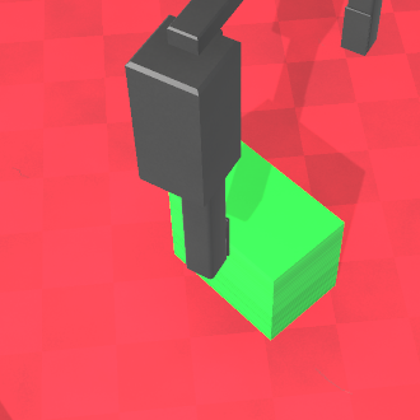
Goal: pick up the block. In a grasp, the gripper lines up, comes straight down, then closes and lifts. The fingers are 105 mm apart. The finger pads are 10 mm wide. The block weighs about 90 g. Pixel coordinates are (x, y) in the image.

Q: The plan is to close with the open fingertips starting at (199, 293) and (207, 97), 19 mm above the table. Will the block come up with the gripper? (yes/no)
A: no
